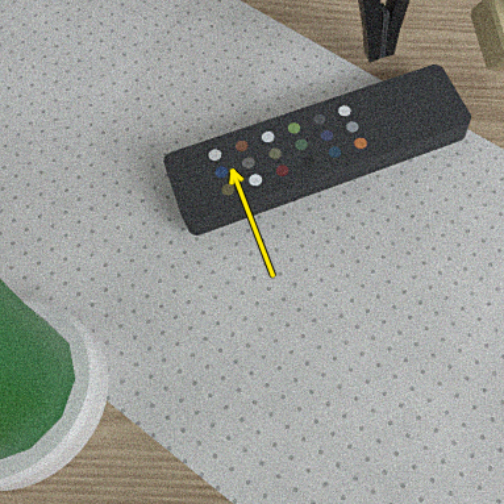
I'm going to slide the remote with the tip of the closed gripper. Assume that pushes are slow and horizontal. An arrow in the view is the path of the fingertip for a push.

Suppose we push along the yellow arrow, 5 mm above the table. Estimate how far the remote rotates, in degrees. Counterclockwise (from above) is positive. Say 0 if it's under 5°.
-19
